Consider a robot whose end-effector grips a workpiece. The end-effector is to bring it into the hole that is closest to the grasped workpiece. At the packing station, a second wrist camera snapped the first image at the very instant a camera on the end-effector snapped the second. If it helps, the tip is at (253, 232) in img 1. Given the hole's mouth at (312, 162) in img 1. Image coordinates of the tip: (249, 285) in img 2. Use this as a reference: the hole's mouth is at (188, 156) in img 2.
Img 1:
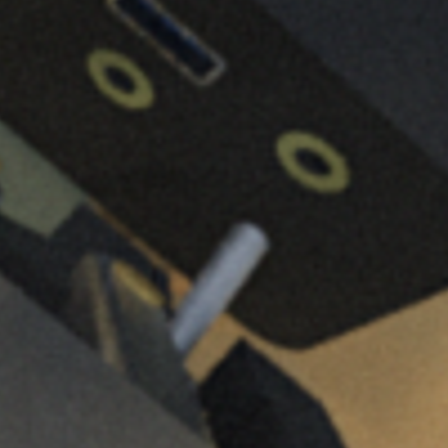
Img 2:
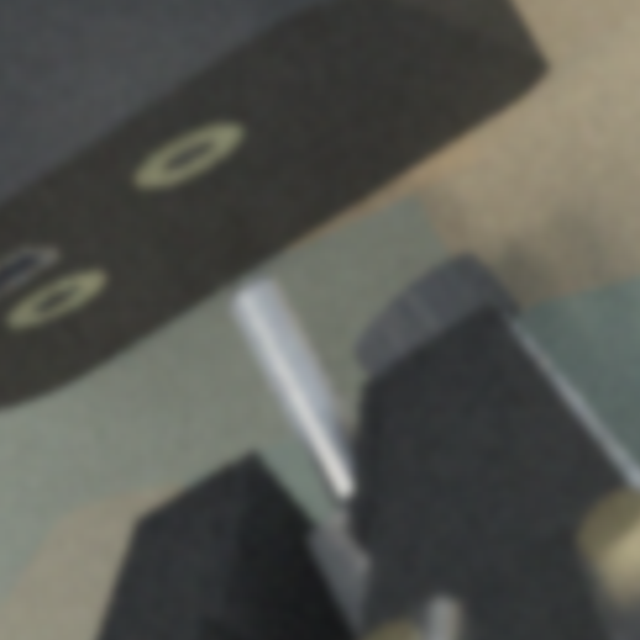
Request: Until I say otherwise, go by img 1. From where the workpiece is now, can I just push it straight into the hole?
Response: Not yet. Shift the workpiece 0.8 mm right and 0.7 mm toward the camera. Then push it straight in.
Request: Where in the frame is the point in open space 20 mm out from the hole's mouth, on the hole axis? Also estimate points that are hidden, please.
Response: (213, 302)
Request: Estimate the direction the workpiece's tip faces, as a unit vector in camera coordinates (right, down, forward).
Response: [0.55, -0.75, 0.38]
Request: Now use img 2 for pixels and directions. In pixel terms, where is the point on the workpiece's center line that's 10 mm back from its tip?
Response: (312, 406)
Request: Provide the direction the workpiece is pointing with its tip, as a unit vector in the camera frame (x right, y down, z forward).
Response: [-0.48, -0.85, 0.21]
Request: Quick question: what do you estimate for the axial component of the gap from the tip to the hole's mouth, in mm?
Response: 10.5
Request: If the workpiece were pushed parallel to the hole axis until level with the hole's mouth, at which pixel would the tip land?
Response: (186, 161)
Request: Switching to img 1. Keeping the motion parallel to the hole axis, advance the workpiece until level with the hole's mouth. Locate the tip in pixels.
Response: (304, 161)
